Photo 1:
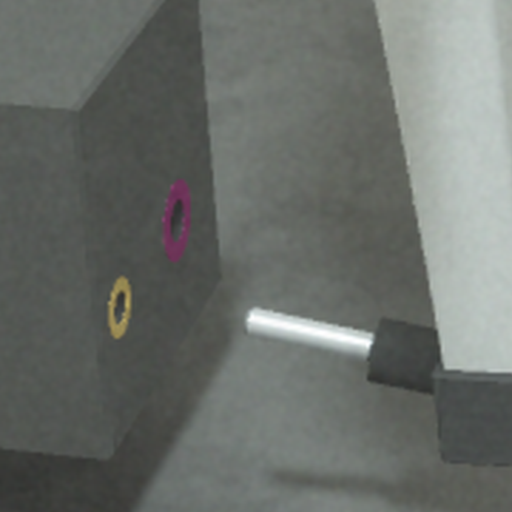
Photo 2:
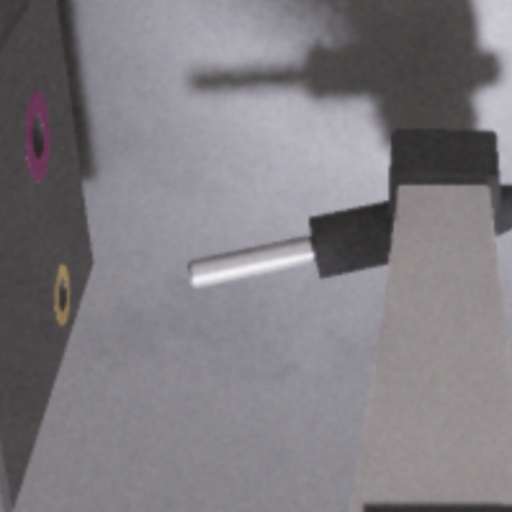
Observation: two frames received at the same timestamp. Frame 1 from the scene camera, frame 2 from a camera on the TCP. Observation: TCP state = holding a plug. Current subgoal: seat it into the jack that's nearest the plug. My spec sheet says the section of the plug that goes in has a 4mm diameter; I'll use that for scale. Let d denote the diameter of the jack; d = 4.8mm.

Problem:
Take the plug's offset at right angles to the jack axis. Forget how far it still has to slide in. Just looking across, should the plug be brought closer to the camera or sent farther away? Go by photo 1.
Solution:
closer
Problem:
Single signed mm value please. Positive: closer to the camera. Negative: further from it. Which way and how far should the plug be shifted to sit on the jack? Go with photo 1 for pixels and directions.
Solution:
1.9
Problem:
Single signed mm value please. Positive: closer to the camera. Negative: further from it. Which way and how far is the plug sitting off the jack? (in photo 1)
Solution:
-1.9
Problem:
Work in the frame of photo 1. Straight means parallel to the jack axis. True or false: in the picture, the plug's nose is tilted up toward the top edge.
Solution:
True
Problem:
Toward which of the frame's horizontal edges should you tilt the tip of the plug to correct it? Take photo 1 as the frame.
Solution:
Toward the bottom edge
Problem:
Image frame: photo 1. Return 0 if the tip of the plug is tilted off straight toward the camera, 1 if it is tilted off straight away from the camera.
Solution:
0
